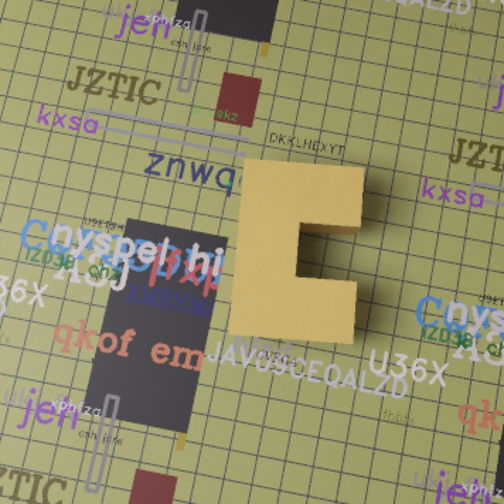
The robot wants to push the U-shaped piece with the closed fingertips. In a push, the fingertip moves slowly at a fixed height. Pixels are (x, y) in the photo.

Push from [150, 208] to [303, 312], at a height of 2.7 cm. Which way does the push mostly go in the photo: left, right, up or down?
right

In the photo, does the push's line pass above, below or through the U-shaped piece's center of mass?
Below it

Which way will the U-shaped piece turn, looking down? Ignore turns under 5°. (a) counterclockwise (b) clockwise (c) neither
a
